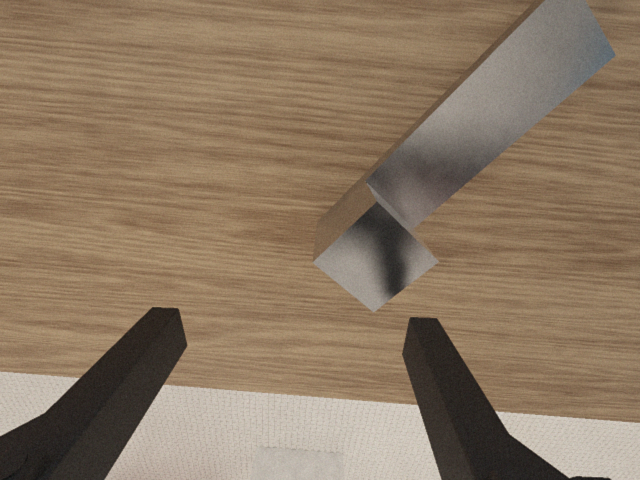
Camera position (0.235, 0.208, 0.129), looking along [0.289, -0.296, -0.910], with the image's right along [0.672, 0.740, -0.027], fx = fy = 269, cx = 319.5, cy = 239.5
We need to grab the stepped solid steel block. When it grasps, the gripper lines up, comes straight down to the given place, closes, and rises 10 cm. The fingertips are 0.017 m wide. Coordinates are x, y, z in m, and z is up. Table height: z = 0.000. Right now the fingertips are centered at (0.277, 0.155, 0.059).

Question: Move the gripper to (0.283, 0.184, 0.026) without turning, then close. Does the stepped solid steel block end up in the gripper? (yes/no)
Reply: yes

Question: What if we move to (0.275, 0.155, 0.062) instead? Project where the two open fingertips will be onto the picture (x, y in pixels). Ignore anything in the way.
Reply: (173, 332) and (404, 341)

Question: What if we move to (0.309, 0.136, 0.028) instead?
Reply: (243, 340) and (394, 346)
